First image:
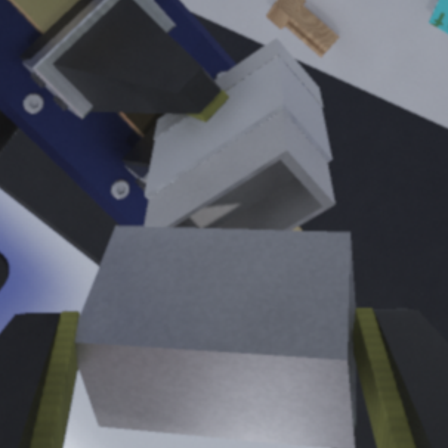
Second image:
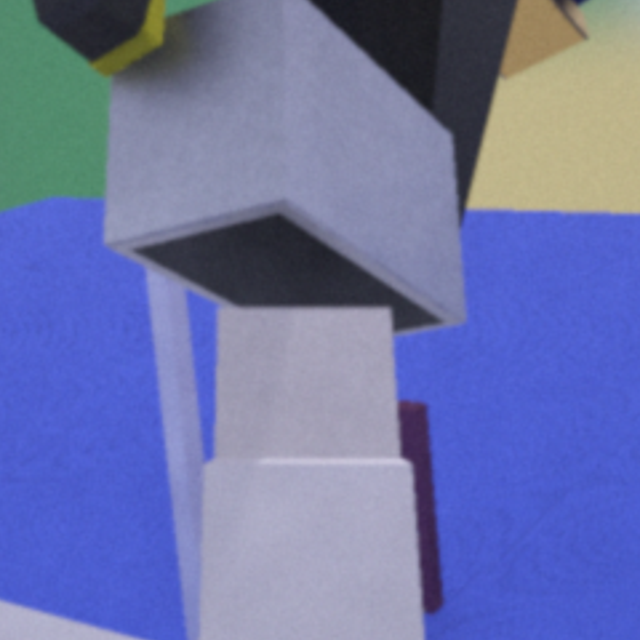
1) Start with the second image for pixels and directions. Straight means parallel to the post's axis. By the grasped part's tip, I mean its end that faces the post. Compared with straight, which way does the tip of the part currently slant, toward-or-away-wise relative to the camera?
Away from the camera
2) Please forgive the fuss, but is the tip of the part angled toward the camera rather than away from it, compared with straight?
No
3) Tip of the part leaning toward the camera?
No
